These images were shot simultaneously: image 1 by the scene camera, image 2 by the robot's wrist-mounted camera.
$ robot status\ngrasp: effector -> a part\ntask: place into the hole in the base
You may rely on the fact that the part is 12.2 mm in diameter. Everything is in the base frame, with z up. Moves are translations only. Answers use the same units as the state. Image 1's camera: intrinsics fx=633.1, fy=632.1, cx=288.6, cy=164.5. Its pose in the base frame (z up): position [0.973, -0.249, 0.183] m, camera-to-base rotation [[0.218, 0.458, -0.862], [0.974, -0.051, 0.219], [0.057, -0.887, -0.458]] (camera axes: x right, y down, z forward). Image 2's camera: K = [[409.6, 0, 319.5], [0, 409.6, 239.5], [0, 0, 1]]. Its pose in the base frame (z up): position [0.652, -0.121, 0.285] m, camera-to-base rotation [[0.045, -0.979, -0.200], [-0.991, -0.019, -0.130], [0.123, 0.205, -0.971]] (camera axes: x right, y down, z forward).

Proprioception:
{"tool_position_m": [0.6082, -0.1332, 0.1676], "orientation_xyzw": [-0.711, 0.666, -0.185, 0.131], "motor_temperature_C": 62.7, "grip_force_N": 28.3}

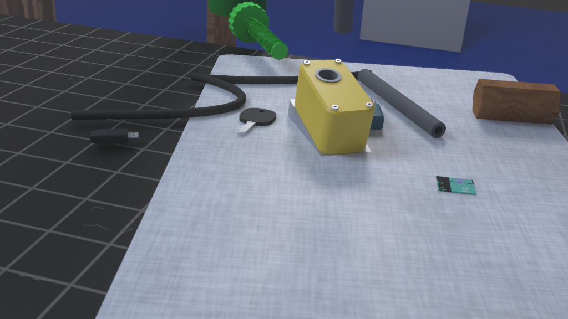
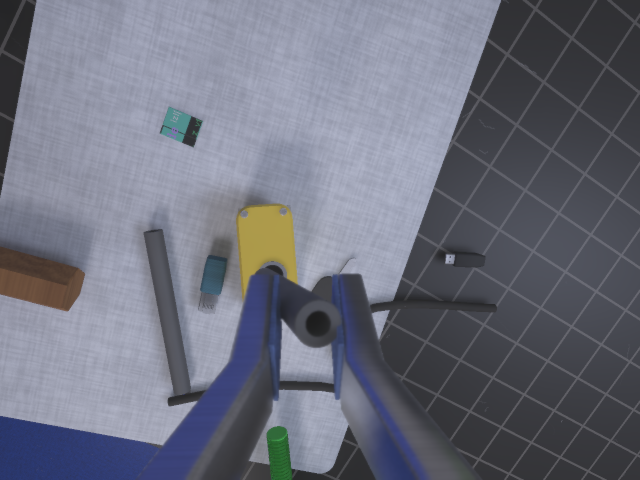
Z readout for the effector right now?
0.1676
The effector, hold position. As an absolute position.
[0.6082, -0.1332, 0.1676]
